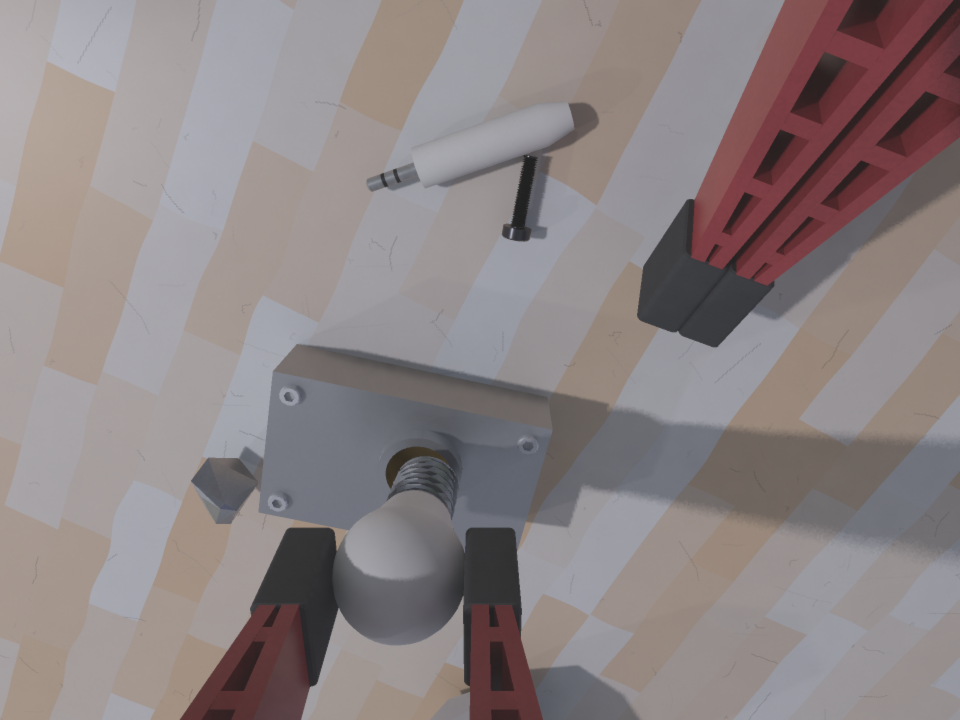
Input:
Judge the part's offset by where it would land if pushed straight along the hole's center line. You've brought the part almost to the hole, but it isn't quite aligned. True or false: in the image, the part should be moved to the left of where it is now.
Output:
True
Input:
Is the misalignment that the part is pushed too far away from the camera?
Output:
No
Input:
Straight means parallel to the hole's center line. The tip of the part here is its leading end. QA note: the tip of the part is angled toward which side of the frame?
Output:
Right
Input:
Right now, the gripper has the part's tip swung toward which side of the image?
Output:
Right
